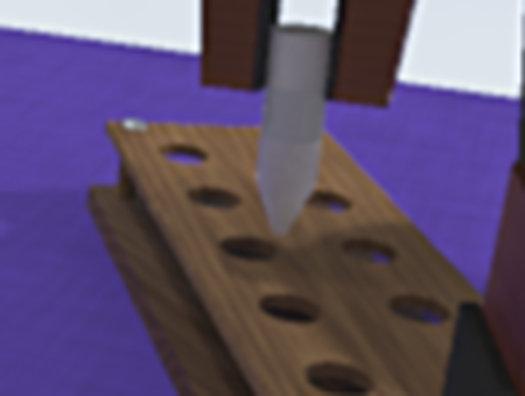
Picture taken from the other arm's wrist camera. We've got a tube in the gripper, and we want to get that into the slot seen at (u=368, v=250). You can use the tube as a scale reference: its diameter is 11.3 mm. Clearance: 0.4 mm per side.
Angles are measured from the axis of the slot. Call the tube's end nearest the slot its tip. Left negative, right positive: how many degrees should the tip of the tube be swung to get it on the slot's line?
-5°
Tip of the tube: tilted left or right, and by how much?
Right by 5°
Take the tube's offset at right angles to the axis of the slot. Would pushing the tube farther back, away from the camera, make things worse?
No
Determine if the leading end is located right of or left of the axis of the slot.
Left
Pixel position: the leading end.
(280, 232)
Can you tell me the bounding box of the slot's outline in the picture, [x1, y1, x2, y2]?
[339, 238, 398, 263]
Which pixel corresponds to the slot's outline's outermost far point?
(370, 239)
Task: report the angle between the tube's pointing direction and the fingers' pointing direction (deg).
0°
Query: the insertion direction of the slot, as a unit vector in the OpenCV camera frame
[-0.11, 0.82, 0.56]
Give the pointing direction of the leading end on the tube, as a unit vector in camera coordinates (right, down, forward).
[-0.05, 0.86, 0.51]
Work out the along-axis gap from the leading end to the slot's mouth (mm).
7 mm
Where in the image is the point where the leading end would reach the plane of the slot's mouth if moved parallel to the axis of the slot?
(273, 264)
